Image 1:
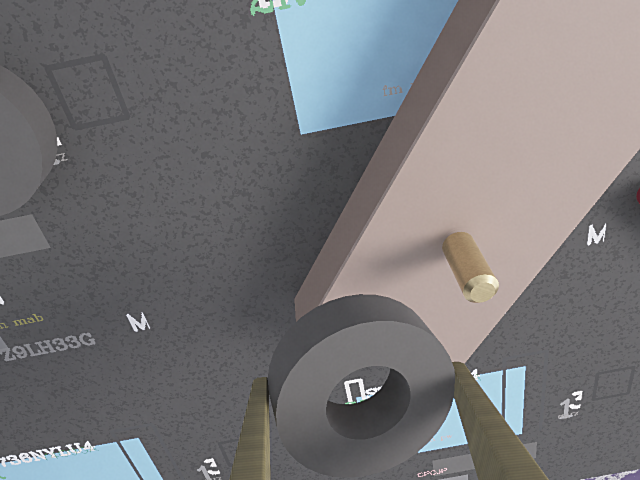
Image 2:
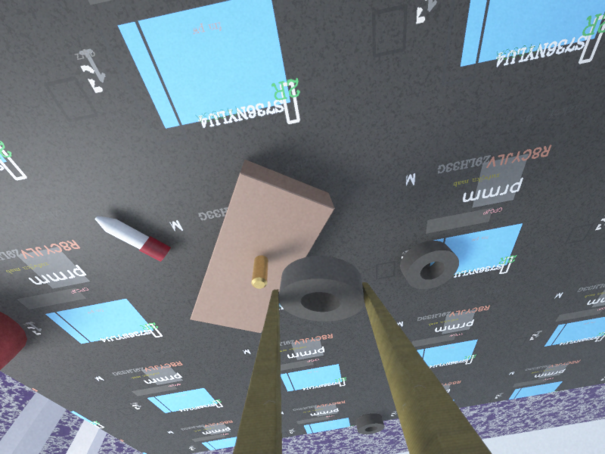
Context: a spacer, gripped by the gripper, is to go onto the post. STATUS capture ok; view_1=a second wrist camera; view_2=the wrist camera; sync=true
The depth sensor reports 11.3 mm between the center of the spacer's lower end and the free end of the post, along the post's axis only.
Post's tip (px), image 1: [482, 292]
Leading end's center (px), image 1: [352, 370]
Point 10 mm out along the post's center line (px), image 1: [497, 319]
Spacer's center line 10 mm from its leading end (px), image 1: [365, 396]
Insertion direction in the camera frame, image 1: [-0.08, -0.55, 0.83]
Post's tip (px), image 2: [259, 284]
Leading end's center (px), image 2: [321, 280]
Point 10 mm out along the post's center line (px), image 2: [258, 298]
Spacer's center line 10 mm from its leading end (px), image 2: [320, 297]
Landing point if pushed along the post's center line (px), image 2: [318, 265]
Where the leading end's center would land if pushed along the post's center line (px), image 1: [346, 337]
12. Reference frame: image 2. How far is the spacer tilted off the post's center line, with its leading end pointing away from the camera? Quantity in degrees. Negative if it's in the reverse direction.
-12
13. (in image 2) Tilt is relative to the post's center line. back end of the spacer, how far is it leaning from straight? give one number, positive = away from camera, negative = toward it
+12°
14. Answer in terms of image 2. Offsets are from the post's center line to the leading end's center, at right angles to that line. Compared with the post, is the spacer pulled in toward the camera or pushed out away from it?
Pulled in
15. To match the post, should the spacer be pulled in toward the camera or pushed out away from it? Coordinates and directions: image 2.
Pushed out
